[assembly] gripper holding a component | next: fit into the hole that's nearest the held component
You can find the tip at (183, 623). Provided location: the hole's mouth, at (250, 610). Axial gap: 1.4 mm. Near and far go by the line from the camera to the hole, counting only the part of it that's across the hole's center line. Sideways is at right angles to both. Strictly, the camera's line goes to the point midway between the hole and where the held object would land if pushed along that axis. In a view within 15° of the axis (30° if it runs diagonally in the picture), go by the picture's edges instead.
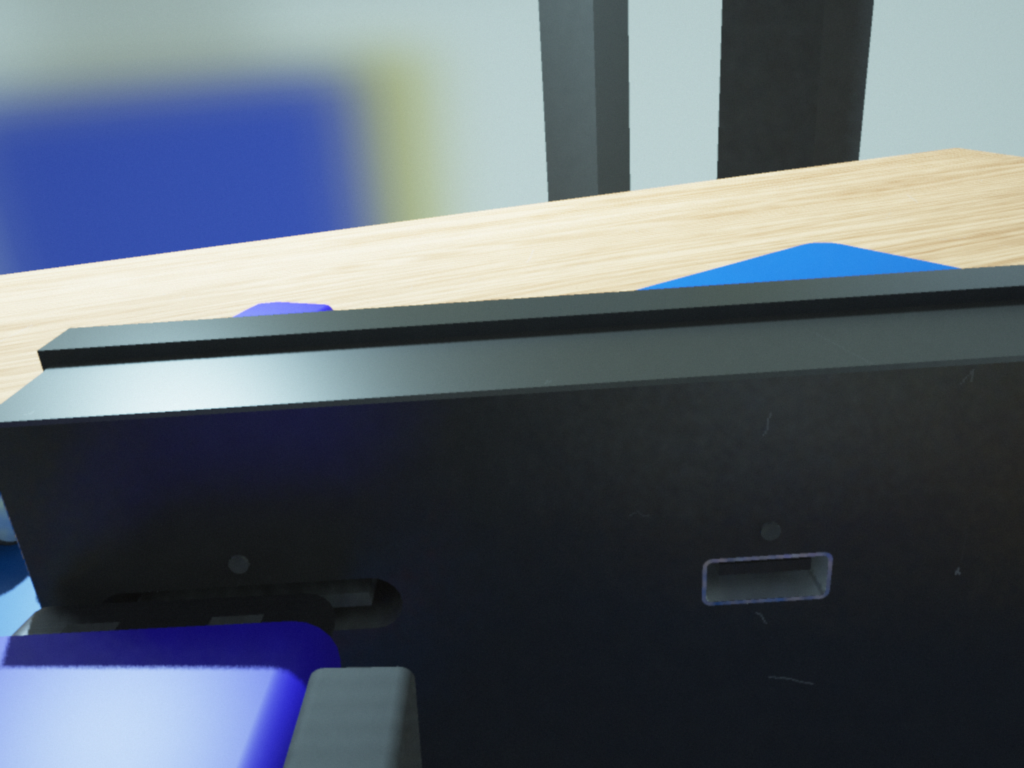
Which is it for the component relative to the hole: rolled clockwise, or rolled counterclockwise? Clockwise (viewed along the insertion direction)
clockwise
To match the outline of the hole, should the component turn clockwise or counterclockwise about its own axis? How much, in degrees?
3° counterclockwise
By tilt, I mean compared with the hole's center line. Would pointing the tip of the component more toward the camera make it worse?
No
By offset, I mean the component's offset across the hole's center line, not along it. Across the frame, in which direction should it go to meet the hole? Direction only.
right
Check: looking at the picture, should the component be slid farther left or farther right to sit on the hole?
Farther right
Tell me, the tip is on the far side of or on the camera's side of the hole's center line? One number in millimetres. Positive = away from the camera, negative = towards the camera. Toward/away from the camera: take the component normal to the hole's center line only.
3.5
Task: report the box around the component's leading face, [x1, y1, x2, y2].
[27, 591, 334, 656]
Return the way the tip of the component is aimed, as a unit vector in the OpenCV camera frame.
[-0.07, -0.23, 0.97]
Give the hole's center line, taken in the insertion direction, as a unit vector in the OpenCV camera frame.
[-0.01, -0.40, 0.92]
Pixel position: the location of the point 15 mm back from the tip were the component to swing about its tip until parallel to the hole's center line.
(123, 737)
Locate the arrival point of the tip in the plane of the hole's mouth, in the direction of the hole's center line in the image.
(188, 615)
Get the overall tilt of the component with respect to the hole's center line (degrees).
11
